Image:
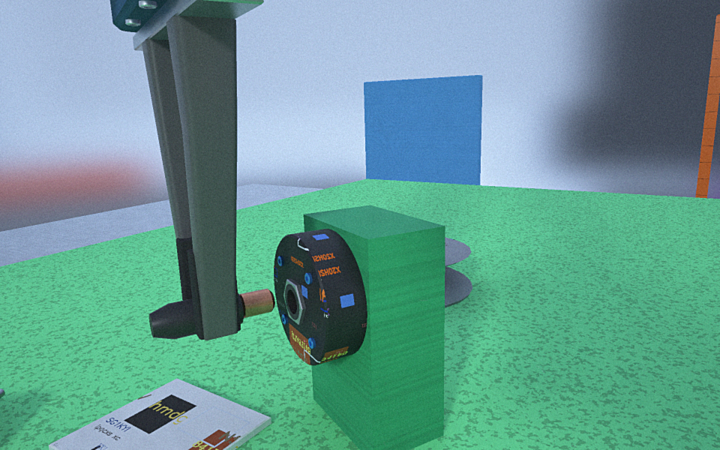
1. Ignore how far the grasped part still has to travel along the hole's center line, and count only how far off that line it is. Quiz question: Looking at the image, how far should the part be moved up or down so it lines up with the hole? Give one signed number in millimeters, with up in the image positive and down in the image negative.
-2.7 mm
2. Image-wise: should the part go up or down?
Down
